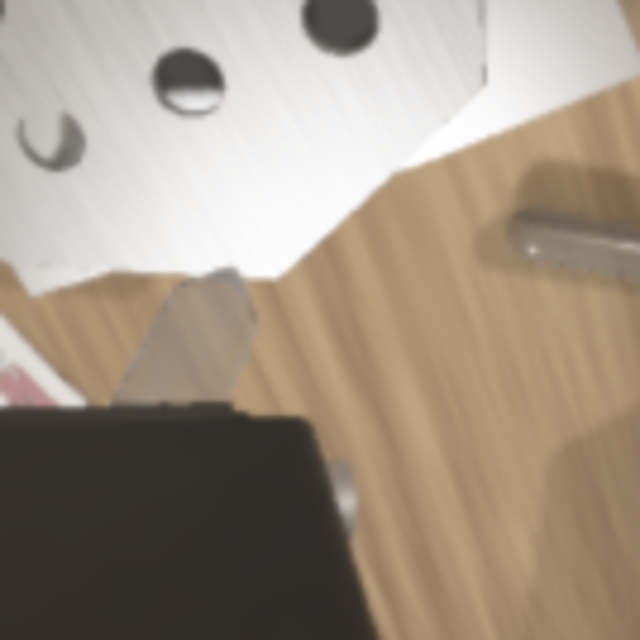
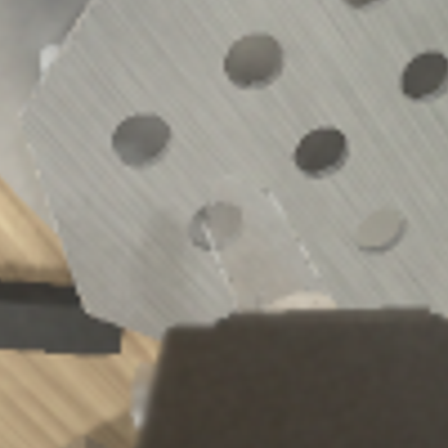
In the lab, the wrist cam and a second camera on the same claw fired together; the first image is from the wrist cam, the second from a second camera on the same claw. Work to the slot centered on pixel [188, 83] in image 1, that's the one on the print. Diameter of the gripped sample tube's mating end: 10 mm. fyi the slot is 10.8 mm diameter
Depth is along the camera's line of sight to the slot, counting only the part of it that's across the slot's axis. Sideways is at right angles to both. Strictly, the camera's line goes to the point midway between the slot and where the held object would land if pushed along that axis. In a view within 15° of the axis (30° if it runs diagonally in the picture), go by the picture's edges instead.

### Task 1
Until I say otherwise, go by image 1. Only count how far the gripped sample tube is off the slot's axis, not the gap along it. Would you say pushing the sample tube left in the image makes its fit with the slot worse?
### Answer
No
